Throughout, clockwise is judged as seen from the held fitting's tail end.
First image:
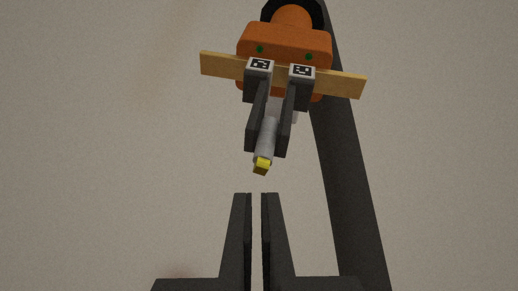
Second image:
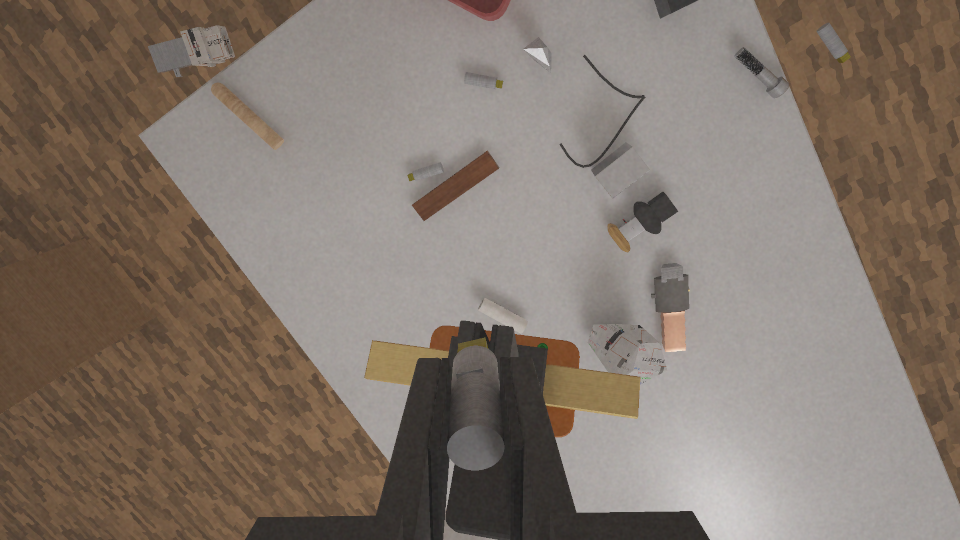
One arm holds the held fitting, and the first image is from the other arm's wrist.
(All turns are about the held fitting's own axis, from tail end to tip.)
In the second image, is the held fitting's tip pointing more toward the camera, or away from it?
Away

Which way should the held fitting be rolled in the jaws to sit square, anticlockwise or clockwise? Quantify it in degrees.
14 degrees clockwise
